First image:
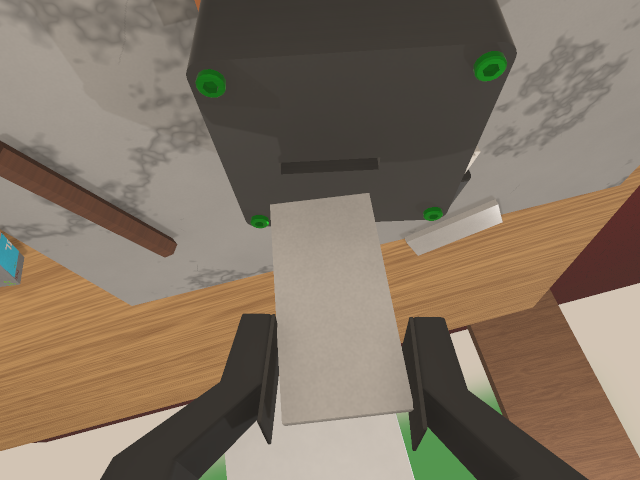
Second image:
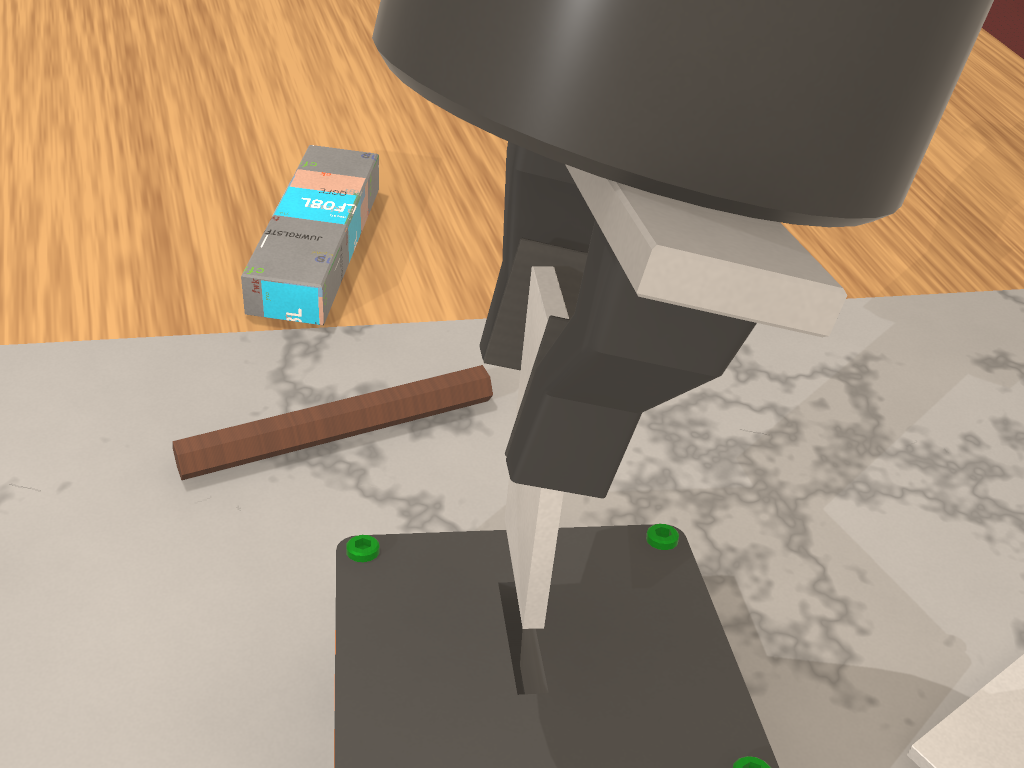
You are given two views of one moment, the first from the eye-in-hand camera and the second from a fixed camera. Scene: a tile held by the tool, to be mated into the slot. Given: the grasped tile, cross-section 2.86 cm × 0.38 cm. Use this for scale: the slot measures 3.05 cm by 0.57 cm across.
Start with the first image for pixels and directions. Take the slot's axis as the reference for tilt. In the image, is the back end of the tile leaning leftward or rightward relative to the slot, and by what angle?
Rightward, 5°

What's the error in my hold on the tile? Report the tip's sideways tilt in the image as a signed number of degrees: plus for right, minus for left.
-5°

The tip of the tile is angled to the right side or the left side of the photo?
It is angled to the left side.

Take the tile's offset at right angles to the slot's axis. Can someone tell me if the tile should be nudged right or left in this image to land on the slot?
It should be nudged right.
